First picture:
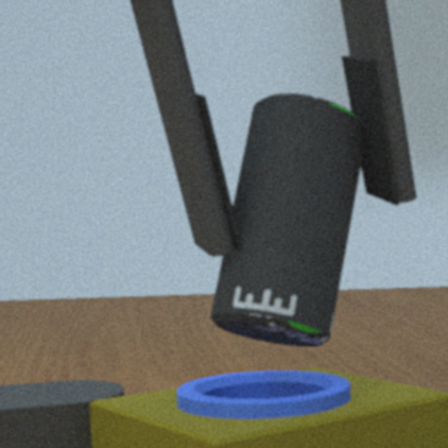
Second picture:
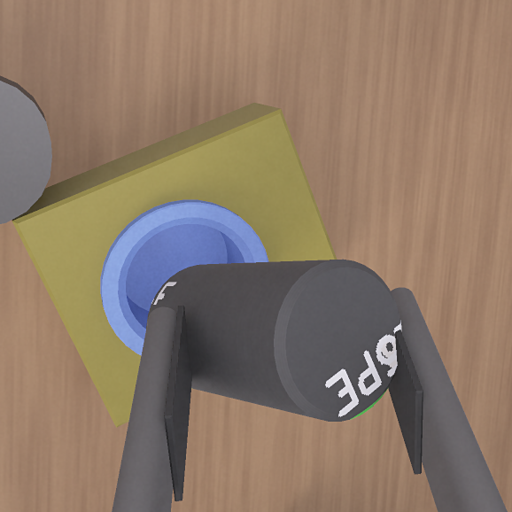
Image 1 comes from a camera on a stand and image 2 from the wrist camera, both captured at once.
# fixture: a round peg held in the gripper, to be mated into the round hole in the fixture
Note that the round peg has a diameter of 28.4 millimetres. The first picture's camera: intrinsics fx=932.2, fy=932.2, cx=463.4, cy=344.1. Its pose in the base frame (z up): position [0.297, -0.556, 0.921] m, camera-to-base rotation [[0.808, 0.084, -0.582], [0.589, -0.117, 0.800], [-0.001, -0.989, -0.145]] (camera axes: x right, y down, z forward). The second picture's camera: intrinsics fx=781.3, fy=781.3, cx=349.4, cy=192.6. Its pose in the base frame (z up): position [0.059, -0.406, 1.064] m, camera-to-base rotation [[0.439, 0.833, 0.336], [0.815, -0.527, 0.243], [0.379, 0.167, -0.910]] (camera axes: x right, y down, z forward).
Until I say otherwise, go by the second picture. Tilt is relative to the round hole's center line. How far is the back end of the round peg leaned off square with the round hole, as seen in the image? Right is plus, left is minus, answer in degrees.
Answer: 16°

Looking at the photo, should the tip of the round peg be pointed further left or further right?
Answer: It should be pointed further right.

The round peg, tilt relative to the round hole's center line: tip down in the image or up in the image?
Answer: down

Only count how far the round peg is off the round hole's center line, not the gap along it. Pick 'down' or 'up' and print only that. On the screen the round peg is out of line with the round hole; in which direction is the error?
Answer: down
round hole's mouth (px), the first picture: [265, 384]
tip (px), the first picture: [269, 334]
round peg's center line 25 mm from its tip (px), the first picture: [288, 234]
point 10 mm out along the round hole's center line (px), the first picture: [263, 344]
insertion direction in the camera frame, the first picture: [0.00, 0.99, 0.14]
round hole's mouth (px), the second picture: [189, 285]
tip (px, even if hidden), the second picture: [201, 325]
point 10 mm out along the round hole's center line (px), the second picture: [198, 297]
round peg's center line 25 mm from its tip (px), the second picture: [257, 331]
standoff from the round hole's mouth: 0.0132 m
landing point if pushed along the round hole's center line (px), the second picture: [190, 308]
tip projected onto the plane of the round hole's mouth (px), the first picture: [271, 389]

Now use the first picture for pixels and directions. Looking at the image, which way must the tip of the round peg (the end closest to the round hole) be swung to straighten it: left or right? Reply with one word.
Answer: right

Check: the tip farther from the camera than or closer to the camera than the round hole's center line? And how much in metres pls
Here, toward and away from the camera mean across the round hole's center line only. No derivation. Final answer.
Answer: 0.0058 m closer

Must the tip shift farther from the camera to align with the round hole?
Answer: yes
